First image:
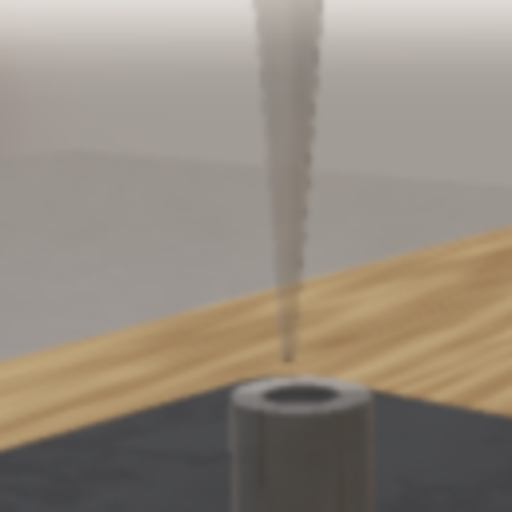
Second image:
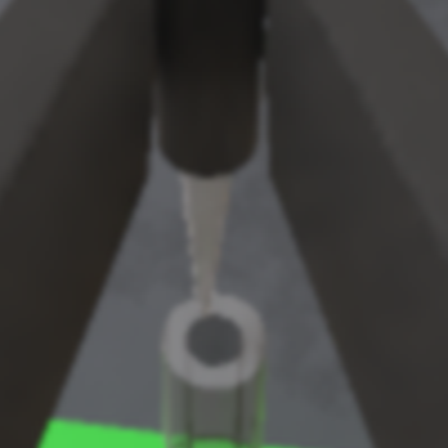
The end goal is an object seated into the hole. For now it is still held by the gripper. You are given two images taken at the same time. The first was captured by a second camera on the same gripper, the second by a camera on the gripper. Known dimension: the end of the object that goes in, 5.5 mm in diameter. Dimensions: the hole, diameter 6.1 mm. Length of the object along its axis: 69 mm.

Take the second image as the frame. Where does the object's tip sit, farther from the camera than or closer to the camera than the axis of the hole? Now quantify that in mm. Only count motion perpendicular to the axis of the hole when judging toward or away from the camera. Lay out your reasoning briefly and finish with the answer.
The second image: tip at (203, 312), hole at (214, 340)
The first image: tip at (288, 360), hole at (301, 394)
Let g be the gap along the axis, d the offset away from the second image's camera, and s the offset to the right in the second image
s ≈ -1.1 mm
In the second image it looks 2.8 mm out along the axis: 0.49 g + 0.87 d = 2.8
In the first image it looks 2.6 mm out along the axis: 0.97 g + 0.25 d - 0.02 s = 2.6
Solving: g = 2.1 mm, d = 2.0 mm
So: 2.0 mm farther
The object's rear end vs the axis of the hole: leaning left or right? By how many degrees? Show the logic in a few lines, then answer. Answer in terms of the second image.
Tip at (203, 312)
30 mm back along its center line: (207, 135)
If it were straight, that would be at (204, 144)
The difference has a component of 3.0 px right
At about 10.89 px/mm, that's 3.0 / 10.89 = 0.3 mm
Its rear end leans asin(0.3 / 30) = 1° that way, so its tip points left
So: 1° right
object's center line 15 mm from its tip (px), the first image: (288, 168)
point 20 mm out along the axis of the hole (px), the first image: (298, 135)
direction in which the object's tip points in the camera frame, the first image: [-0.01, 1.00, 0.06]
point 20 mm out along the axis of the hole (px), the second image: (215, 235)
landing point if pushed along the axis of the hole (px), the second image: (203, 323)
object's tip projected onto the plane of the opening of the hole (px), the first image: (288, 387)
